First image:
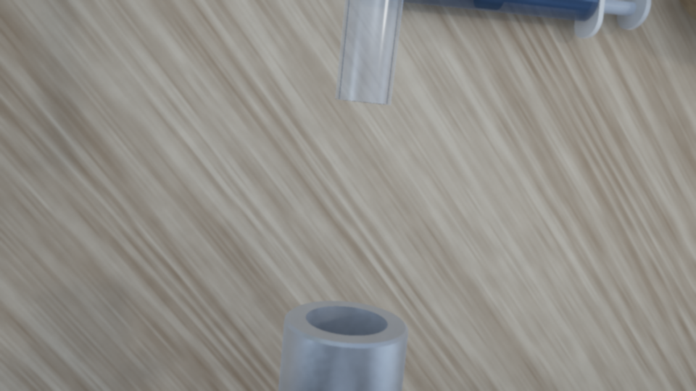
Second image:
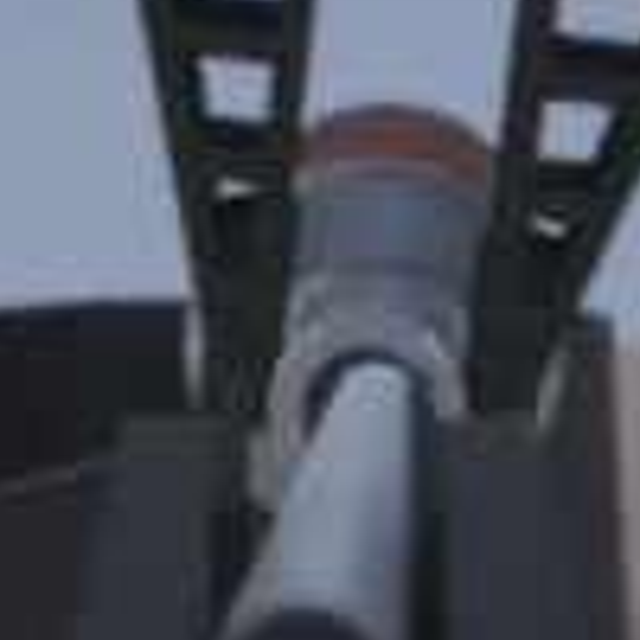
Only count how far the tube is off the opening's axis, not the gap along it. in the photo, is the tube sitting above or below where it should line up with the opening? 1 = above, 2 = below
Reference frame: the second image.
1
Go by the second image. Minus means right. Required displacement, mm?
1.6 mm
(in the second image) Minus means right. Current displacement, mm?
-1.6 mm
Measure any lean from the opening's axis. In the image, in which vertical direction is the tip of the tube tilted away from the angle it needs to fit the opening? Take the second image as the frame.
Down
